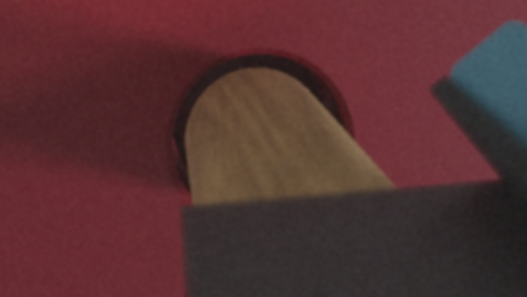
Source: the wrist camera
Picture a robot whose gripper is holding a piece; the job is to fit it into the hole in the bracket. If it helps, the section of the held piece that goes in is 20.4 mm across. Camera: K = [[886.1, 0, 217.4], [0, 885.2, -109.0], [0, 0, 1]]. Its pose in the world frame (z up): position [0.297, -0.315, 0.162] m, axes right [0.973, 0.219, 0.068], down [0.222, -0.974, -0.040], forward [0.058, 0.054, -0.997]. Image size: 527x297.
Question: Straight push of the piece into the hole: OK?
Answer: Yes. It's lined up and straight, so push it straight in.

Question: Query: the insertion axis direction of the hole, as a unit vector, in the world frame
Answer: [0.00, 0.00, -1.00]

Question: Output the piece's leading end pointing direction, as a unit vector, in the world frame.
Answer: [0.00, 0.00, -1.00]

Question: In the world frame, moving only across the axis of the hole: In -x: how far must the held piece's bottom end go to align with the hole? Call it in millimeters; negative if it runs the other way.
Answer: -1.1

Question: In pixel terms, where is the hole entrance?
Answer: [261, 143]

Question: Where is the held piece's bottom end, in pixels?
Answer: [254, 135]

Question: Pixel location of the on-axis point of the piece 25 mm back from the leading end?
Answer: [278, 186]

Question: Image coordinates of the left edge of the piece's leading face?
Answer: [198, 136]

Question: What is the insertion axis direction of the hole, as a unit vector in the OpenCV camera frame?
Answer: [-0.07, 0.04, 1.00]

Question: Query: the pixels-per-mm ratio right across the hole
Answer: 6.8

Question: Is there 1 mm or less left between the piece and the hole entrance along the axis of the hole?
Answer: yes

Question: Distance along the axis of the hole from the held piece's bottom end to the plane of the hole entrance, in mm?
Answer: 0.2 mm

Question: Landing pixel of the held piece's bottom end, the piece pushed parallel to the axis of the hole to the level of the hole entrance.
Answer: [254, 135]
